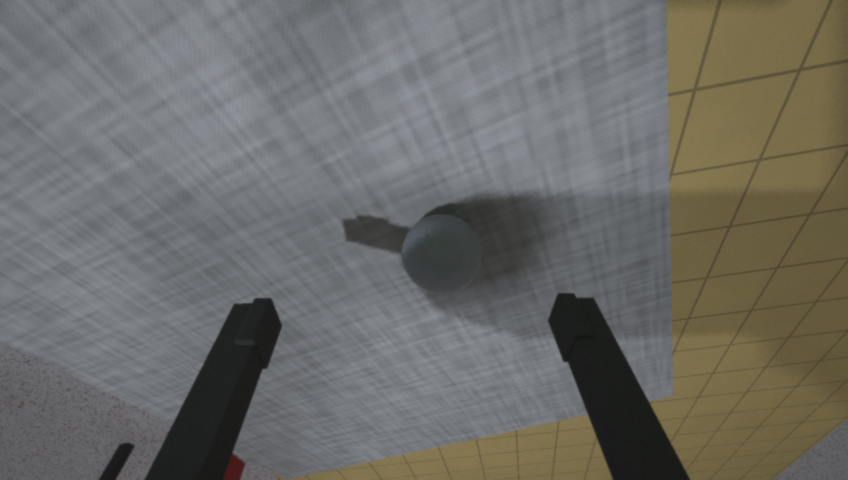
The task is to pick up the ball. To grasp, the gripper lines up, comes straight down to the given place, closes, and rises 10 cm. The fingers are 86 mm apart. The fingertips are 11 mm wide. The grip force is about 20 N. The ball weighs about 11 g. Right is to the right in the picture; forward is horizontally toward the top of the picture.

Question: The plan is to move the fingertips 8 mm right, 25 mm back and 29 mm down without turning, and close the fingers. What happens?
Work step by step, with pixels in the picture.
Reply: Open fingertips: [331, 296] and [535, 293]
Their height above the table: 24 mm
Way in: clear.
The fingers overlap it by 4 mm from their tips.
They meet a corner or a slope.
That's too steep for friction to hold.
Answer: It slips out as the fingers close.

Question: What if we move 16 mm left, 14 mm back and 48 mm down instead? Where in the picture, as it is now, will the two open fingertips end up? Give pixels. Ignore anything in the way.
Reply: [281, 247] and [476, 244]

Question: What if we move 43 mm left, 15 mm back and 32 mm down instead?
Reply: [203, 276] and [415, 272]

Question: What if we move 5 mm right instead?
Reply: [294, 311] and [568, 306]

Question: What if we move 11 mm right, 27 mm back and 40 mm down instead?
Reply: [343, 280] and [534, 277]
